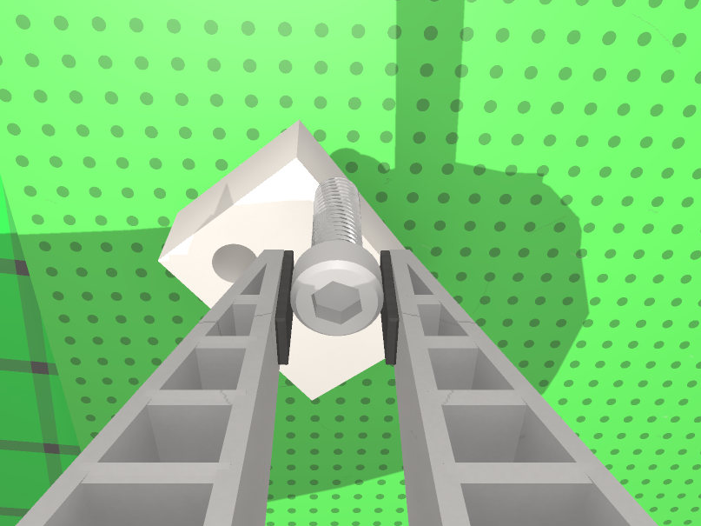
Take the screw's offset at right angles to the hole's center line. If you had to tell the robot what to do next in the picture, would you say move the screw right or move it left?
I'd say move it left.

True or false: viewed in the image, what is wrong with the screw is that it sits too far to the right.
True

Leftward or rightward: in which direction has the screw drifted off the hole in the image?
Rightward

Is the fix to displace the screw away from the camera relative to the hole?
Yes

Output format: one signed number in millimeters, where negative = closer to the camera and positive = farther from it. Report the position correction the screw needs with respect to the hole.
24.0
